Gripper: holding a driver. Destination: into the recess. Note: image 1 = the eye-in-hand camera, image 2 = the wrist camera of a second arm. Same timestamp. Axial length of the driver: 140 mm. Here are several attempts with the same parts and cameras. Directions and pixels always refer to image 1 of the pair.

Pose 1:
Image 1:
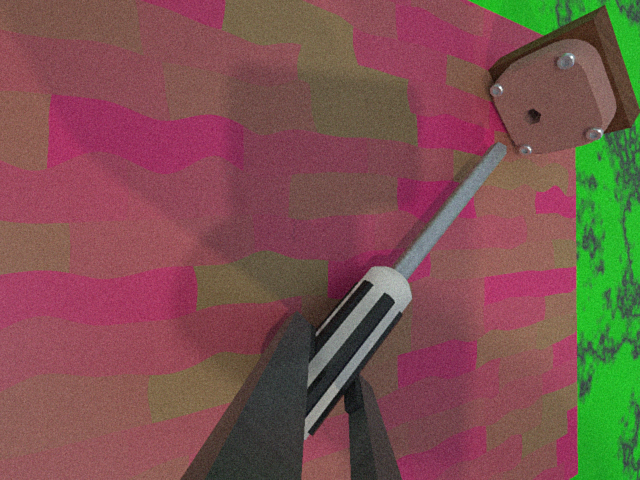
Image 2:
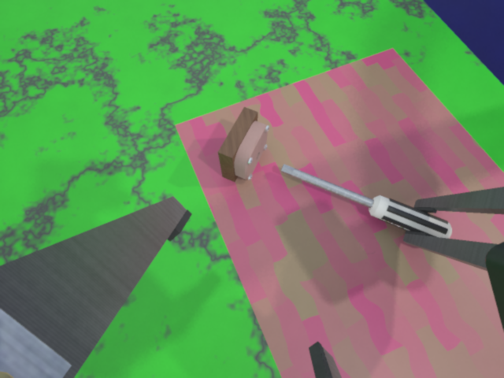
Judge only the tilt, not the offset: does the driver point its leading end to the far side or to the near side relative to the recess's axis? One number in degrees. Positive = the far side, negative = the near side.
0
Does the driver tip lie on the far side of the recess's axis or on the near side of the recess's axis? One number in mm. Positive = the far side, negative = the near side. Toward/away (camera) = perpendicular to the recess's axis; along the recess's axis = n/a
3.4
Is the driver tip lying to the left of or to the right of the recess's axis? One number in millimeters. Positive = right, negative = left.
-2.4
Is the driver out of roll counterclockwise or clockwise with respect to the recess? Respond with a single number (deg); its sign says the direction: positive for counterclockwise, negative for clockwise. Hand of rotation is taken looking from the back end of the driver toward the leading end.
10
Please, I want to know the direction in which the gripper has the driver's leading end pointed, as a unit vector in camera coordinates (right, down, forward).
[0.65, -0.68, 0.35]

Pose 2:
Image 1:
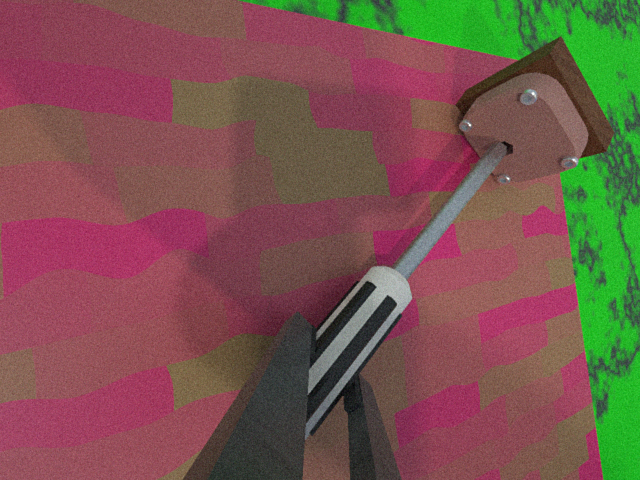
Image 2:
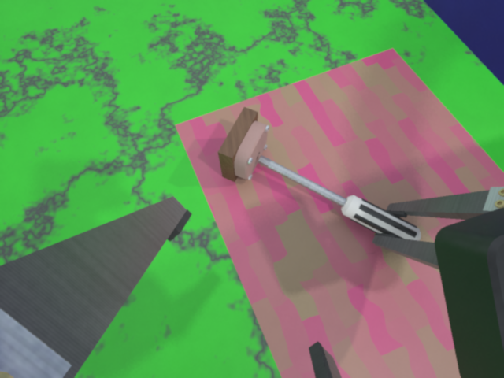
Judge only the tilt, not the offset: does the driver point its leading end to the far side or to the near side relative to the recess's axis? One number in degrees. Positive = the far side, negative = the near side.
1
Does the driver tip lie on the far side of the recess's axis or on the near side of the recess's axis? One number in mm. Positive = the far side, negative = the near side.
-1.3
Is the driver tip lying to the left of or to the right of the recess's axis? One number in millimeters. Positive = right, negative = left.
-1.9
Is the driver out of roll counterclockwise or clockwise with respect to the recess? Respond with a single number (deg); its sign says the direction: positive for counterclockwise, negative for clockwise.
-3
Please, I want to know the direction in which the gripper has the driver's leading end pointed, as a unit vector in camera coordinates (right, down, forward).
[0.65, -0.68, 0.35]

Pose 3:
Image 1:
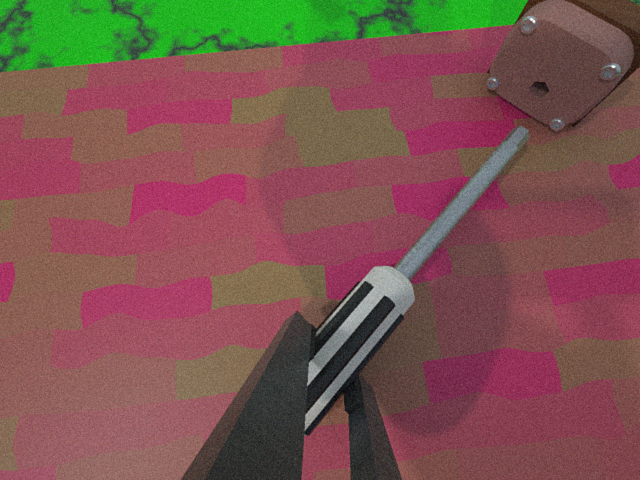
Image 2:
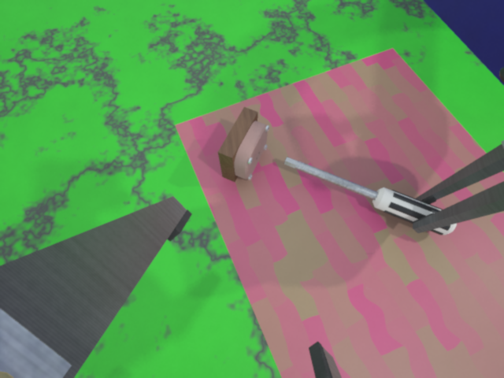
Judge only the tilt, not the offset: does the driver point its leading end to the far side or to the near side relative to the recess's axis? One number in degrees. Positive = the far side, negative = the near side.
0
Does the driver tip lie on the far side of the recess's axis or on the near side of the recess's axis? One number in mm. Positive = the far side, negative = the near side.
0.3
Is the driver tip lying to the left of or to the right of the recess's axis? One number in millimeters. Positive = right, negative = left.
5.9
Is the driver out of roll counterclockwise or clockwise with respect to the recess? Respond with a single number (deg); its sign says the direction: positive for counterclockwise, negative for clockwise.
-23
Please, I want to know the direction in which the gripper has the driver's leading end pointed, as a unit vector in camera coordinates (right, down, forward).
[0.67, -0.71, 0.24]

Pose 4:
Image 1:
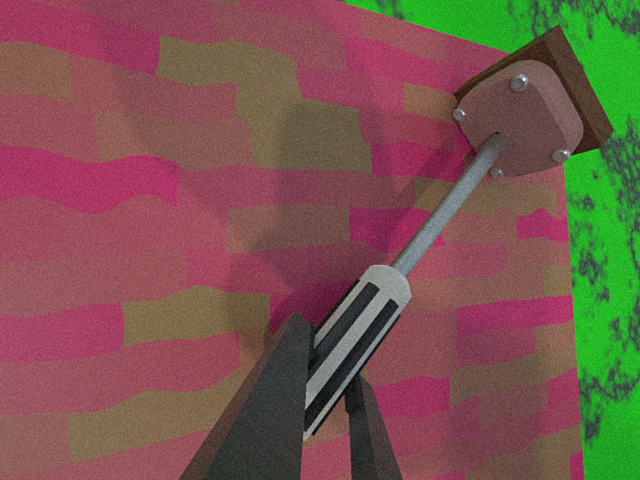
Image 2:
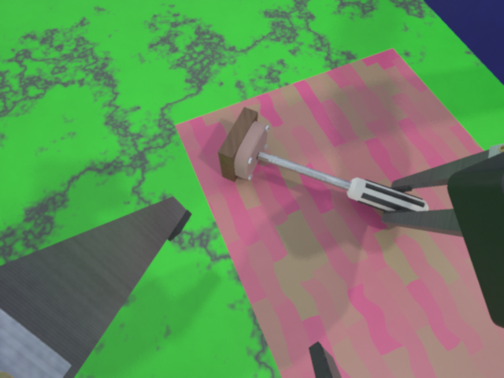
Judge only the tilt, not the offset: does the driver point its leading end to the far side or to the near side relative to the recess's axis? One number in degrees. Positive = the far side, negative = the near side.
-1
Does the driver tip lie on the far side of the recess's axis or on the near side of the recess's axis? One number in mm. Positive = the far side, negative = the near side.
-1.3
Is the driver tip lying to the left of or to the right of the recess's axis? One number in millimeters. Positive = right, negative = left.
0.9
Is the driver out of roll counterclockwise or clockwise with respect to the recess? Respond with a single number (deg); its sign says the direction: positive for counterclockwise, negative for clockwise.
-16
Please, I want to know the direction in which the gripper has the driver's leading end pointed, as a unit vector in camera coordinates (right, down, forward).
[0.63, -0.70, 0.32]

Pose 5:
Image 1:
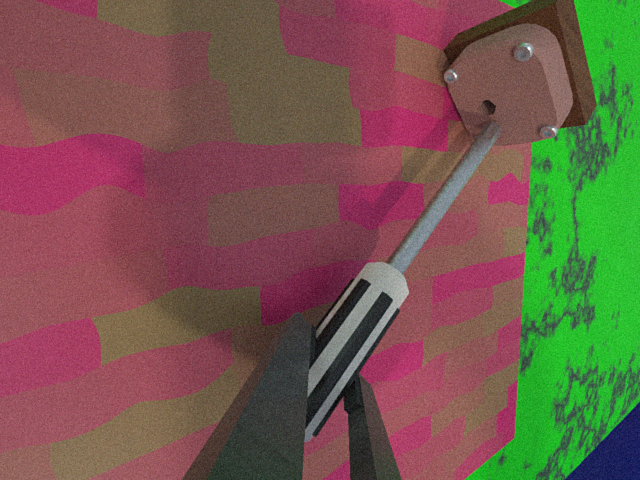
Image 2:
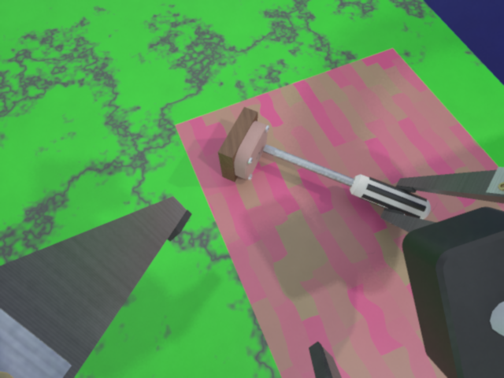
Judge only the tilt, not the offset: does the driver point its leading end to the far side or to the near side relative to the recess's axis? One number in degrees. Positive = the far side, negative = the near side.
0
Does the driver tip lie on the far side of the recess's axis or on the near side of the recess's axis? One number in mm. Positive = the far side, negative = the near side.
5.0
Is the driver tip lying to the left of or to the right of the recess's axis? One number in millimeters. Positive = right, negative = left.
7.1
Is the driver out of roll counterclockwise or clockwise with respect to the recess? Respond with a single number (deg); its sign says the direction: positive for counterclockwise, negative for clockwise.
12
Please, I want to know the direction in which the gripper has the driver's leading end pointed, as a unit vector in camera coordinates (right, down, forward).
[0.60, -0.74, 0.30]
